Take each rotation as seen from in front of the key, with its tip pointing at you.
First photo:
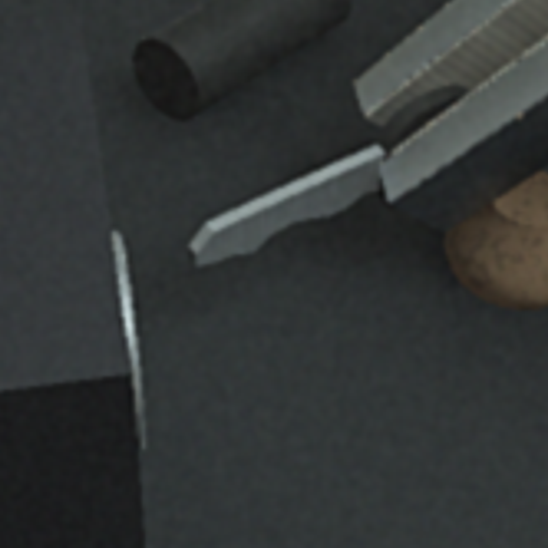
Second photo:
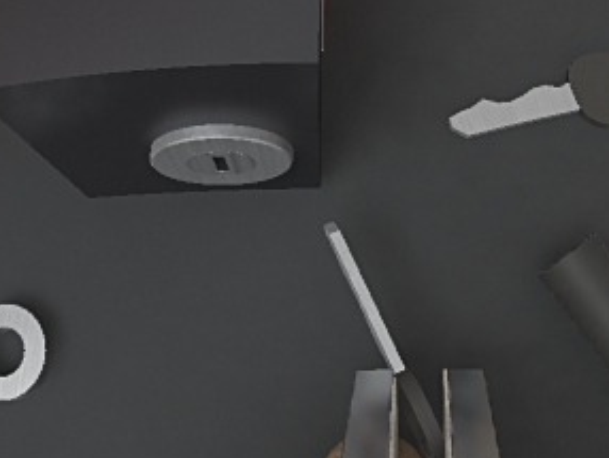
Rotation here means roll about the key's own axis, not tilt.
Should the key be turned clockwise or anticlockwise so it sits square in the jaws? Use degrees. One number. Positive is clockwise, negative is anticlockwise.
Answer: 7.5
